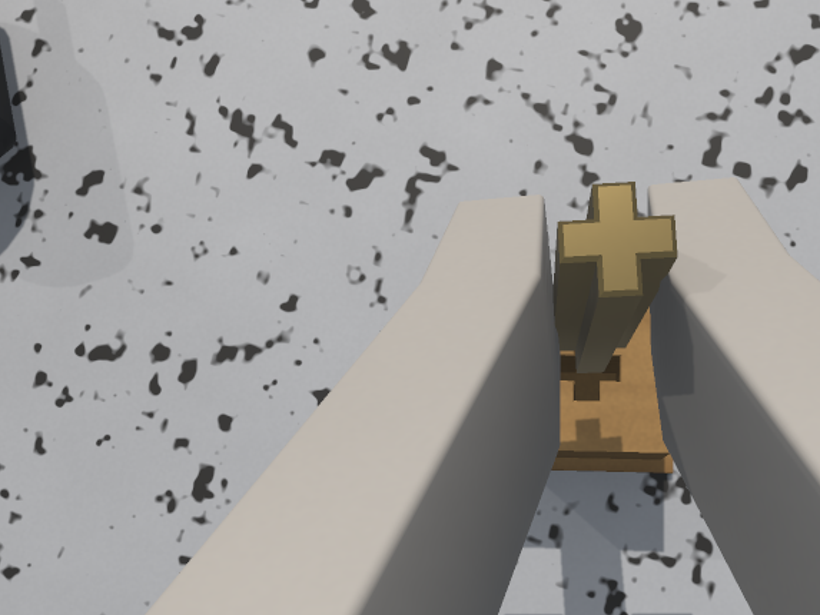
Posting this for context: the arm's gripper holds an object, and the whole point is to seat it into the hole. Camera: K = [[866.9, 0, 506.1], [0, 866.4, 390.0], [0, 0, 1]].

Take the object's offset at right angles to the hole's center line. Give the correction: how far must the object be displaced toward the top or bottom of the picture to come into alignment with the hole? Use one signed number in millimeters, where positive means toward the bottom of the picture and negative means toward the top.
+1 mm
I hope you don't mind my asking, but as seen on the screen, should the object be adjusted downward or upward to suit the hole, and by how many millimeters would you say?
Downward, 1 mm
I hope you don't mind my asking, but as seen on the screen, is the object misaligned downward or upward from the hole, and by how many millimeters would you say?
Upward, 1 mm
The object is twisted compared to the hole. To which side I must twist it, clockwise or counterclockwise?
Clockwise
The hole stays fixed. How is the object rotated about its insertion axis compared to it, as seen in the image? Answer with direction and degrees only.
counterclockwise 4 degrees
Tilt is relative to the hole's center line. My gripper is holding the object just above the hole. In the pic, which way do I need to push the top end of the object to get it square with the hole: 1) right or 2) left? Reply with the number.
2
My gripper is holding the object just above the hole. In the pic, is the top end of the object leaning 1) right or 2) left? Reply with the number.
1
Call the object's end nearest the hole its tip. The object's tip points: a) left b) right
a
